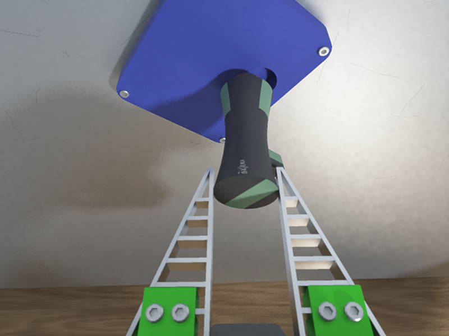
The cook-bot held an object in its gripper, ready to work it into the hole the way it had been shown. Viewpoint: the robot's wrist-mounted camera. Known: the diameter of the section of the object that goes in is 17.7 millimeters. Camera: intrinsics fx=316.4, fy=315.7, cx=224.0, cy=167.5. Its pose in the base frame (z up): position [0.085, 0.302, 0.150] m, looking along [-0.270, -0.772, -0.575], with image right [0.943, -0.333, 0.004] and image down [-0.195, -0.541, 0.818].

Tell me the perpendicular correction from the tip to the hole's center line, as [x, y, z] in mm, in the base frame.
[6.6, -0.8, 0.0]
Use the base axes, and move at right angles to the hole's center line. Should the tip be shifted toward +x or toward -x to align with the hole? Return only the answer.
+x
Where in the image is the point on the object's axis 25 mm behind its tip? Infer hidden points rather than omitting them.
[246, 118]
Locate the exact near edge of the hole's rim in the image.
[257, 67]
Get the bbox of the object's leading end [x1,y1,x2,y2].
[231, 72, 261, 96]
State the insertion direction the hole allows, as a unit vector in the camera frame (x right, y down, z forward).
[0.00, -0.82, 0.58]
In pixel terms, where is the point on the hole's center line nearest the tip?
[258, 83]
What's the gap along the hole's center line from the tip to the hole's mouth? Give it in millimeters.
0.6 mm
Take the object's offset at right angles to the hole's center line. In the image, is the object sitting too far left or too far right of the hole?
Left
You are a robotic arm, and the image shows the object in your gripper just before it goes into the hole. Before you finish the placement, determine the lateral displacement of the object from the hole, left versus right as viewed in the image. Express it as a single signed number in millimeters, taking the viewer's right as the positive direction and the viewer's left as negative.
-6.7 mm
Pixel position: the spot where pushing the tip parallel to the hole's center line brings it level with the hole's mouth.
[246, 84]
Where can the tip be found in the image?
[246, 85]
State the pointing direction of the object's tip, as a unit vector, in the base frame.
[0.05, -0.02, -1.00]
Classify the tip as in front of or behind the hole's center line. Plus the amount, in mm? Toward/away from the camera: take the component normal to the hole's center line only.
0.6 mm behind
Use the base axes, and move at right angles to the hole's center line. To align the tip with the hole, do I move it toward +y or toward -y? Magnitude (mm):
0.8 mm -y
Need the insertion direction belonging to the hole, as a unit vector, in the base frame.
[0.00, 0.00, -1.00]
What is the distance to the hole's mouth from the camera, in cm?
18.0 cm
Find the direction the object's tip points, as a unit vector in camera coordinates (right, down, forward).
[0.04, -0.82, 0.57]
